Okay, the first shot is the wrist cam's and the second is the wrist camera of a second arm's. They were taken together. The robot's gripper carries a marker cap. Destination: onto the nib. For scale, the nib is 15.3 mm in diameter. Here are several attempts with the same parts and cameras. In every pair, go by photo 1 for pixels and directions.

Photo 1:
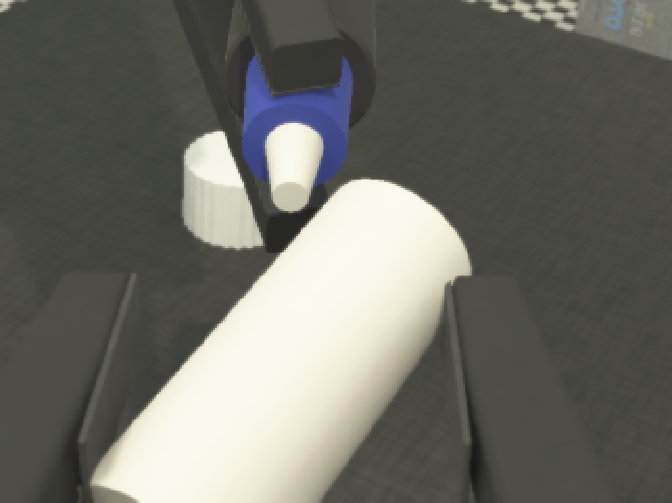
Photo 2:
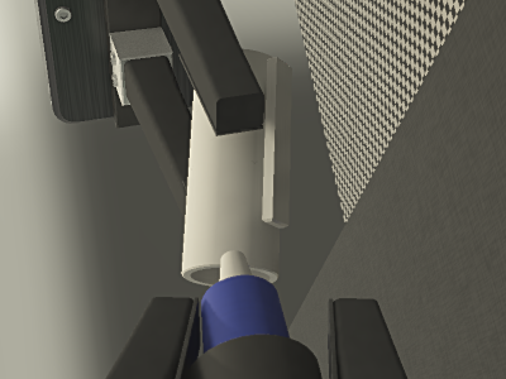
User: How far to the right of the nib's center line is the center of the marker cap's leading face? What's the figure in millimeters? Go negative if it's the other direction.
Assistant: 13
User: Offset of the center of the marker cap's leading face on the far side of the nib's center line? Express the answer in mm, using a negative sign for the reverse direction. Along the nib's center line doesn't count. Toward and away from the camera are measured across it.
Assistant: 0
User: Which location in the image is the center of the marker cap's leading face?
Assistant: [399, 244]
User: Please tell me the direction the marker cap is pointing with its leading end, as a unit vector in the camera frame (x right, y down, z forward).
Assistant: [0.51, -0.53, 0.68]

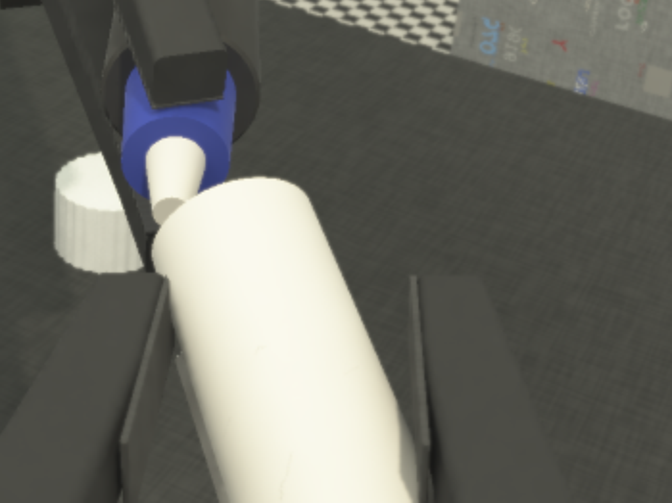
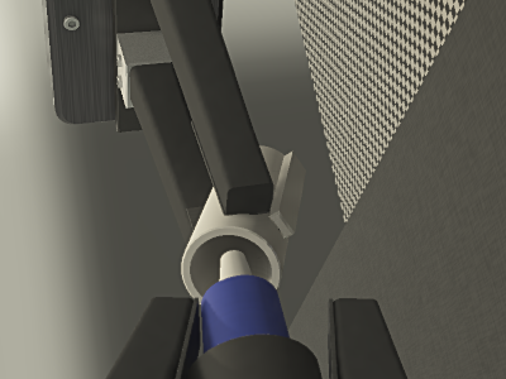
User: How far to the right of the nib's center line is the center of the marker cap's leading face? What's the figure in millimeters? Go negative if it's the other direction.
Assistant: 7
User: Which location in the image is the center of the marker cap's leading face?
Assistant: [232, 232]
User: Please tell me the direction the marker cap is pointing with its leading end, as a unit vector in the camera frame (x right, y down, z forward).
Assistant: [-0.36, -0.67, 0.65]
